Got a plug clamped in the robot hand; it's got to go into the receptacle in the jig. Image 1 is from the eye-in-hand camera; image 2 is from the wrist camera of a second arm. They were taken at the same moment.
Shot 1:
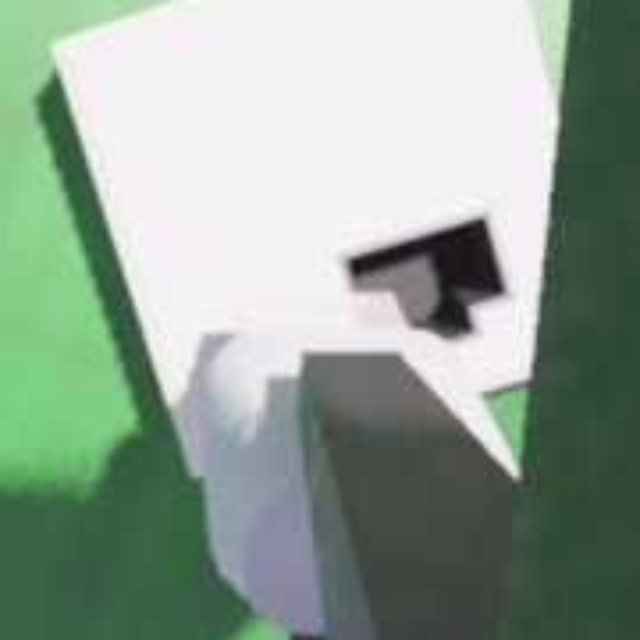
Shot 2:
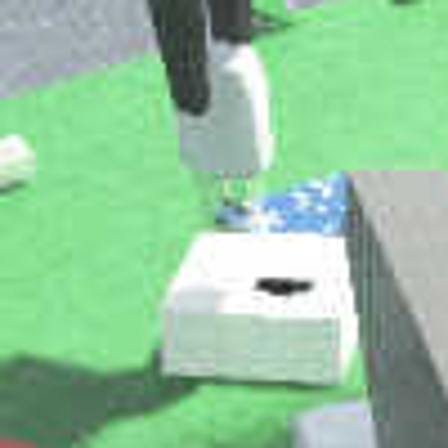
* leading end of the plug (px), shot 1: [312, 334]
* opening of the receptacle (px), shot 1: [426, 277]
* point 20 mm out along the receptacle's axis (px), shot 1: [455, 308]
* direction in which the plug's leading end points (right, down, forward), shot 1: [0.00, -0.44, 0.90]
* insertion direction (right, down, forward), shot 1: [0.06, -0.26, 0.96]
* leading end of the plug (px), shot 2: [232, 225]
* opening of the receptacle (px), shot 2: [283, 285]
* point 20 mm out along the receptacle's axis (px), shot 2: [280, 193]
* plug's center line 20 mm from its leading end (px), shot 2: [223, 139]
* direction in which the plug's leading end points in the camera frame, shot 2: [0.10, 0.73, 0.67]
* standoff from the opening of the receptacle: 12.7 mm
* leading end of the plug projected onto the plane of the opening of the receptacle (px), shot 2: [234, 283]
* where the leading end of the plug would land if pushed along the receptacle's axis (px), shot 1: [306, 312]

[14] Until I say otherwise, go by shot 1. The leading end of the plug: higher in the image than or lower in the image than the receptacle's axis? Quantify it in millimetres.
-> 3.0 mm lower

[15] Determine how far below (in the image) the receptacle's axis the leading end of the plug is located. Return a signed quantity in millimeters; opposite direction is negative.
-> +3.0

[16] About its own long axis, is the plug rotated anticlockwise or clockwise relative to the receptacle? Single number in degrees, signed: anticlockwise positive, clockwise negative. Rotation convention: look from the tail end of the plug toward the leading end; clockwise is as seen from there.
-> -18

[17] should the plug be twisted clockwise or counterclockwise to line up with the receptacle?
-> counterclockwise

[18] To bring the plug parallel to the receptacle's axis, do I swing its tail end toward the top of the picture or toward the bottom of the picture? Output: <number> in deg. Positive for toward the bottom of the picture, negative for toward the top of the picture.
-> -11

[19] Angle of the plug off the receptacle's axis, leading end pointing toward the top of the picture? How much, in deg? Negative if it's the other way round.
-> +11
